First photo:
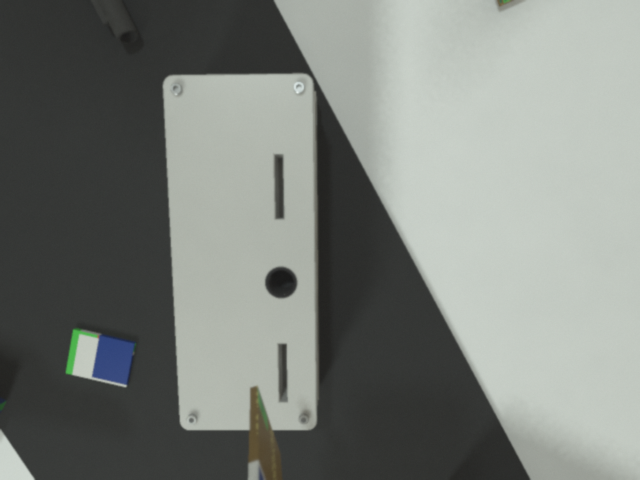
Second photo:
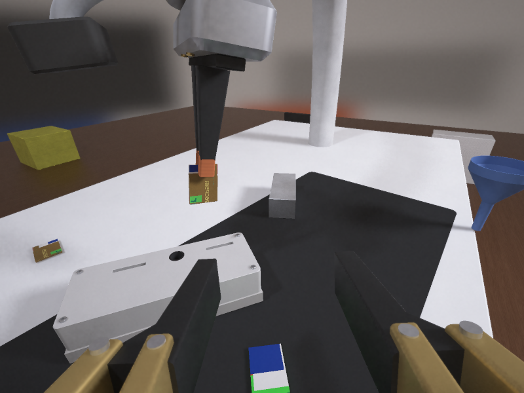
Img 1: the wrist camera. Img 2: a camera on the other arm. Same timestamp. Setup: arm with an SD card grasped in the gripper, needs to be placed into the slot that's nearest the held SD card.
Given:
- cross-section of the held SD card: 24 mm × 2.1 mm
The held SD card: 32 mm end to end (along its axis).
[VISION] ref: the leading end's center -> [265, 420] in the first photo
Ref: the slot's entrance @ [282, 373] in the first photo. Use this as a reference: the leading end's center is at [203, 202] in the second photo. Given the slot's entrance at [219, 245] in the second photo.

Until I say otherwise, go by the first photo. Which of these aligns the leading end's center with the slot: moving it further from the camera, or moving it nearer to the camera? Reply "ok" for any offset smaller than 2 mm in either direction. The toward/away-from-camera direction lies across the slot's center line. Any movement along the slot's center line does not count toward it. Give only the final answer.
further
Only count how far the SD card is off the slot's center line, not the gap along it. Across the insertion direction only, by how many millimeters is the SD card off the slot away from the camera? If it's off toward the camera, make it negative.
-8.8 mm
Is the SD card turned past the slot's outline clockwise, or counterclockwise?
counterclockwise
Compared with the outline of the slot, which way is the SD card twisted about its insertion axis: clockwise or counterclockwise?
It's twisted counterclockwise.
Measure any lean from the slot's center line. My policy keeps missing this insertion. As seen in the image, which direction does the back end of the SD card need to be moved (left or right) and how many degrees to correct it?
Left, 12 degrees
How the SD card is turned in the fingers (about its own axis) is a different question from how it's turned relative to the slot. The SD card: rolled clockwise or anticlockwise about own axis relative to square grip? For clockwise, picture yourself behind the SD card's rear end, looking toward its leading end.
anticlockwise
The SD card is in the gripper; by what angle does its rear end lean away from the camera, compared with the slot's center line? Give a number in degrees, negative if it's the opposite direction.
5
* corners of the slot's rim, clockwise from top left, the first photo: [278, 343], [286, 343], [287, 402], [279, 402]
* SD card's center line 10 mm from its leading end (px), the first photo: [266, 448]
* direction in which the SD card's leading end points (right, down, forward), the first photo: [-0.17, -0.23, 0.96]
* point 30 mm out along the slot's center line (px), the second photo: [216, 218]
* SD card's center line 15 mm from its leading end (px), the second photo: [203, 185]
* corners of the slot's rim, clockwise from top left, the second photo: [205, 247], [232, 241], [233, 243], [206, 250]
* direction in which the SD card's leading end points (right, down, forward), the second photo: [-0.05, 0.96, 0.27]
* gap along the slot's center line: 47.4 mm
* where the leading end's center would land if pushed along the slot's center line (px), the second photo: [209, 247]
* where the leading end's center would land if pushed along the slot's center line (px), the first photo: [283, 352]
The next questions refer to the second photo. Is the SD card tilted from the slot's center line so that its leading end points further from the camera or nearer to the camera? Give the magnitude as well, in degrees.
11 deg nearer
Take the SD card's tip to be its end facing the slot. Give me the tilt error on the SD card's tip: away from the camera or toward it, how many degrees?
Toward the camera, 11°
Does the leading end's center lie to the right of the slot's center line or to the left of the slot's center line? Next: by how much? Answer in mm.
9.0 mm left
